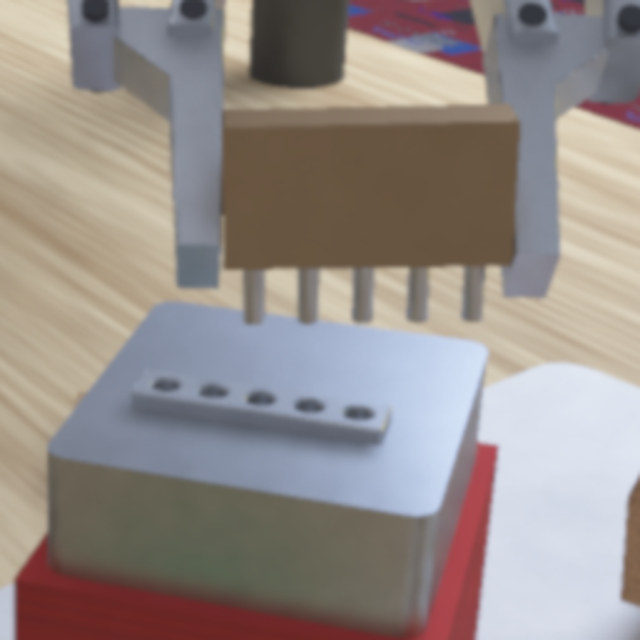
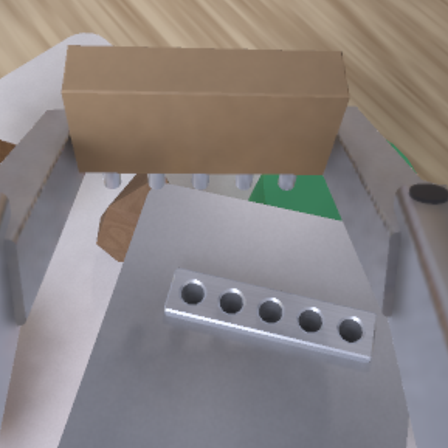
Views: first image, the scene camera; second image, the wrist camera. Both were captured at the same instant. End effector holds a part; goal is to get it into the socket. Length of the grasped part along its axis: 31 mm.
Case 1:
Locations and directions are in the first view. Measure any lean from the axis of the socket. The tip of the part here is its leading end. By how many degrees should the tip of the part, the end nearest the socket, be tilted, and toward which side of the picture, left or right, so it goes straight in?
3° to the left
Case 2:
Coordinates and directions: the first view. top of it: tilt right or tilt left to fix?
right
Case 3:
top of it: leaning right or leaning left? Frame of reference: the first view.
left
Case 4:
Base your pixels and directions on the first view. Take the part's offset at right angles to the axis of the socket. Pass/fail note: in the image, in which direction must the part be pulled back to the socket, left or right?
Left
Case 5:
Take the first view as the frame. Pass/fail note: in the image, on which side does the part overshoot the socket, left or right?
Right
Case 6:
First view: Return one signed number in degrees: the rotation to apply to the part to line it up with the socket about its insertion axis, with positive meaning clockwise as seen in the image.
15
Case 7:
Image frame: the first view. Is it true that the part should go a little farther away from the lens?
Yes
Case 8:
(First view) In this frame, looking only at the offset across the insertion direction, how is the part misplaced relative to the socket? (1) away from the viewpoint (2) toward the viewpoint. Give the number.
2
